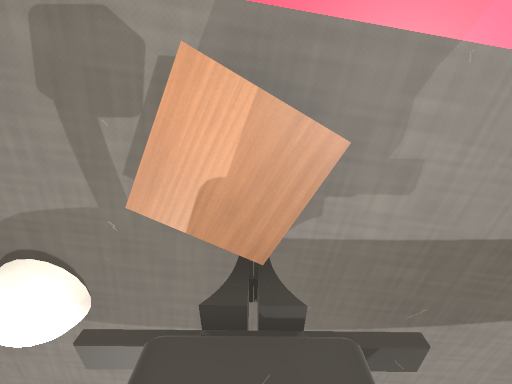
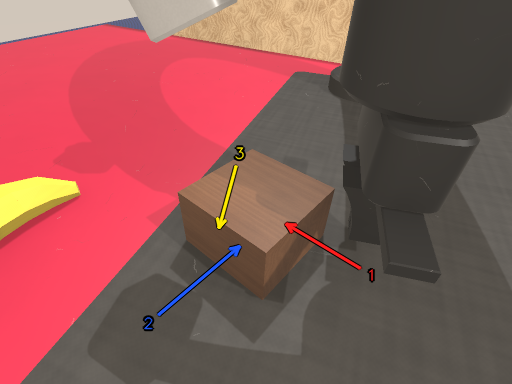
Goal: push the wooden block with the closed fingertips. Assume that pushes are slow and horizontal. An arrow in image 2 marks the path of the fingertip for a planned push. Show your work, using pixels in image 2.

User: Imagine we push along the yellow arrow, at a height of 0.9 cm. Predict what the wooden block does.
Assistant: Center of mass: (256, 215)
Path: (235, 166) to (219, 227)
Looking along the push, its line passes 2.2 cm right of the center of mass.
Pushing on the right turns it counterclockwise.
Answer: It slides, and turns counterclockwise by about 20° (seen from above).
